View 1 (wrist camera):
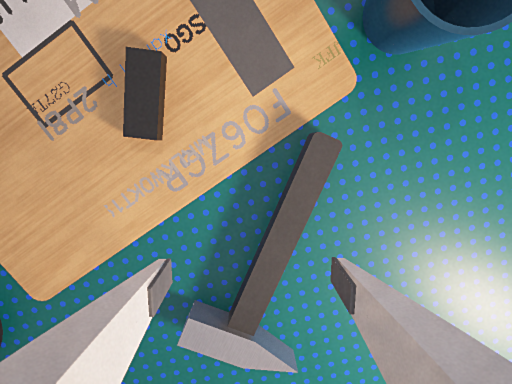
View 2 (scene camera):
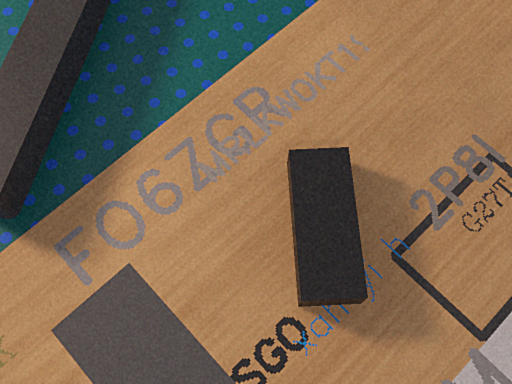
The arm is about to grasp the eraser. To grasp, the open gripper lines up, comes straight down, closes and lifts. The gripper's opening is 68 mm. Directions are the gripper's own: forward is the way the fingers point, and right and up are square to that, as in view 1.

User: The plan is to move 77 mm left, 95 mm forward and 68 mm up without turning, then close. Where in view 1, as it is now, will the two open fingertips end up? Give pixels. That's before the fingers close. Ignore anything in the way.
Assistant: (93, 121) and (190, 121)

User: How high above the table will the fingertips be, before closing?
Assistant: 9 mm

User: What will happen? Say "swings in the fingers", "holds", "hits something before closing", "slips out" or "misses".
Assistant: holds

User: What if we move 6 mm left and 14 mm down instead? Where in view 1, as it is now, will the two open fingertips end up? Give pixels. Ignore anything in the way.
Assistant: (158, 301) and (314, 299)

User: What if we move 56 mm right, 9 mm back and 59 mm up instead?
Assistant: (314, 127) and (499, 127)

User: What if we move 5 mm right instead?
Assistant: (183, 270) and (341, 268)

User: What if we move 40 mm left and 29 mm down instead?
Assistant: (83, 332) and (237, 330)
